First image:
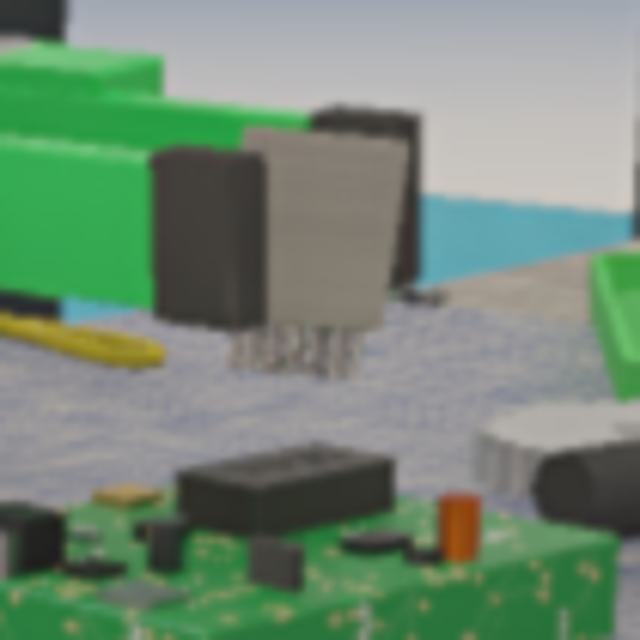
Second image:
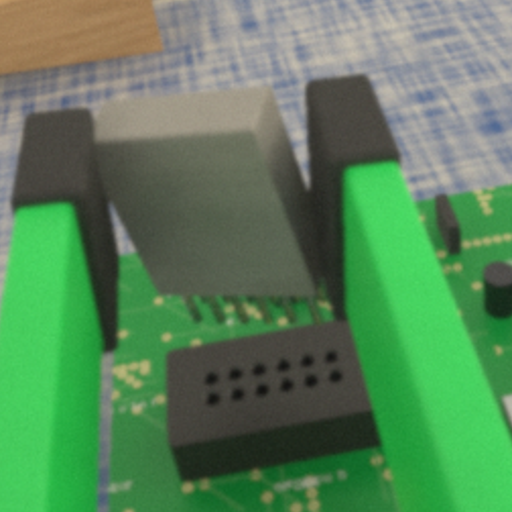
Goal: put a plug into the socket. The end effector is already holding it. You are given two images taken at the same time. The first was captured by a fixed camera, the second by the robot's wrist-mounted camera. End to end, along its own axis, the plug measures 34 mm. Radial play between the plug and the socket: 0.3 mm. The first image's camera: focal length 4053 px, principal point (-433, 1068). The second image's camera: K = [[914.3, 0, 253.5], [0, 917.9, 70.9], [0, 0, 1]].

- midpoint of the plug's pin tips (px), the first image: (292, 375)
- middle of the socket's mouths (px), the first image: (286, 463)
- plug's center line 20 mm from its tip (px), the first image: (312, 235)
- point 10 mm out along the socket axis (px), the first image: (289, 395)
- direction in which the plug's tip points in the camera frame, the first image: [-0.10, 0.96, 0.24]
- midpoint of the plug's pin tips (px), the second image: (260, 309)
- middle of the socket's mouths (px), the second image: (272, 377)
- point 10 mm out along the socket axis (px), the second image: (262, 328)
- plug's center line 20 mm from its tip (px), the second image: (213, 203)
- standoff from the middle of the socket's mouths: 13.0 mm
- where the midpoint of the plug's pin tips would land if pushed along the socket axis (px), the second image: (272, 373)
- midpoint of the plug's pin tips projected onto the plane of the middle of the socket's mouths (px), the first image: (288, 464)
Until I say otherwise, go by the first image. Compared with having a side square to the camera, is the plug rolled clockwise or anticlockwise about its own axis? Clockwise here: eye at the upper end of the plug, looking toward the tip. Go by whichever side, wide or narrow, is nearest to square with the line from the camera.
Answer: anticlockwise
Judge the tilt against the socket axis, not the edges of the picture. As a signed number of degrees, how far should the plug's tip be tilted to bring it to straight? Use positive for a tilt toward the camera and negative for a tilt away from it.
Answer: -7°
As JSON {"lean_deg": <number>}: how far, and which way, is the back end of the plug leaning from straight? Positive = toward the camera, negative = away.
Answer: {"lean_deg": -7}
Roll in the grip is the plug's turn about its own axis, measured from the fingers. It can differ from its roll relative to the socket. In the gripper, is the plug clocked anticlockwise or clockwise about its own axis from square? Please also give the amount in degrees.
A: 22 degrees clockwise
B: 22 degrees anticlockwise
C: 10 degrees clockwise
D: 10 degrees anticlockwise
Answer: A
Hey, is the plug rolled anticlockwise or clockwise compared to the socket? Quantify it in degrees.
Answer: 21 degrees clockwise
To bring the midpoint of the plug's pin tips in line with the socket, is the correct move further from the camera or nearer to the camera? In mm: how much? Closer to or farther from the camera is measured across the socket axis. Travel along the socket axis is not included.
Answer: 0.5 mm further
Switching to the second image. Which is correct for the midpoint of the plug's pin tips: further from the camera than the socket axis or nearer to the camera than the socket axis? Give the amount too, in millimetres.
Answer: 0.6 mm further
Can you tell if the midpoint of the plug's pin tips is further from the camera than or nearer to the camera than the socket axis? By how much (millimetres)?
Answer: 0.6 mm further
